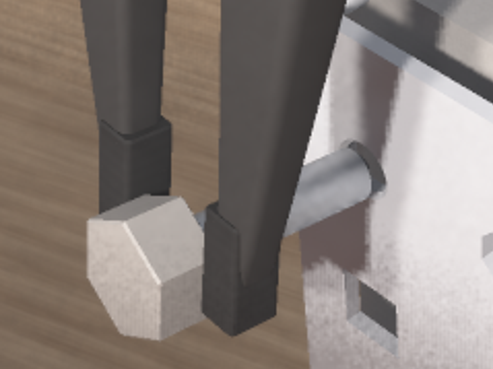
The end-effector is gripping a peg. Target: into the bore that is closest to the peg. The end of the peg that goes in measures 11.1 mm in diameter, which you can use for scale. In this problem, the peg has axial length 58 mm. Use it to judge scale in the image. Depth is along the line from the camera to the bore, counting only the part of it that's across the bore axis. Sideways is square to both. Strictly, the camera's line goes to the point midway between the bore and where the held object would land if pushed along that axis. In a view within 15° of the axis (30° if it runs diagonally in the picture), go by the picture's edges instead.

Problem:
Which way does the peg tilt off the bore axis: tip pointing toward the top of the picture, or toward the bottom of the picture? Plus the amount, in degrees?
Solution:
Down, 8 degrees
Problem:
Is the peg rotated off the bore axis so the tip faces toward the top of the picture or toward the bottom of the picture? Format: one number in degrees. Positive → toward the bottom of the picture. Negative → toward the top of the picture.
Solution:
8
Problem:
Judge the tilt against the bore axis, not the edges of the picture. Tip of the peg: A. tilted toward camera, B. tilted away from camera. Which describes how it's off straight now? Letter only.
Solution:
B
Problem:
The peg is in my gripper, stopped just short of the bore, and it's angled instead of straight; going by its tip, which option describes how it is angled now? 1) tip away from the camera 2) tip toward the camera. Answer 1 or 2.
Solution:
1
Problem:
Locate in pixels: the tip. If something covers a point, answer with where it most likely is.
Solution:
(360, 170)
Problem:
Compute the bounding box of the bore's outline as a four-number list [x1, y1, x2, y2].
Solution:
[342, 144, 383, 194]
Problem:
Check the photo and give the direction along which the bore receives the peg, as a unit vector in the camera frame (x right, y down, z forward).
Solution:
[0.73, -0.41, 0.54]
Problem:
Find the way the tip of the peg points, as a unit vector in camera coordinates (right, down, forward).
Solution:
[0.77, -0.26, 0.58]
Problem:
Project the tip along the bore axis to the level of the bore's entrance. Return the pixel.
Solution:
(362, 168)
